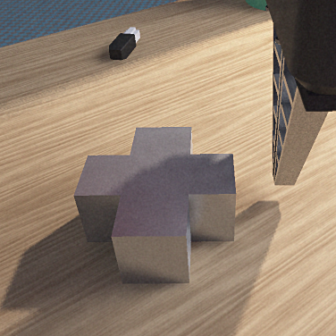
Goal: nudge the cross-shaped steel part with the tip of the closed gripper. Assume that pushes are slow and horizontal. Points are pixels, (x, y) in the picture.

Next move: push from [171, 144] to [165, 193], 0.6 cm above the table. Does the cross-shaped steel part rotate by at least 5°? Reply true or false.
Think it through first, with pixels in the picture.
In the picture, it goes mostly down.
The center of mass is at [160, 197]. Projected to the push's height, it's at [161, 211].
The push's line passes through the center of mass.
Pushing down, through the center of mass, slides it with almost no turn.
Answer: false
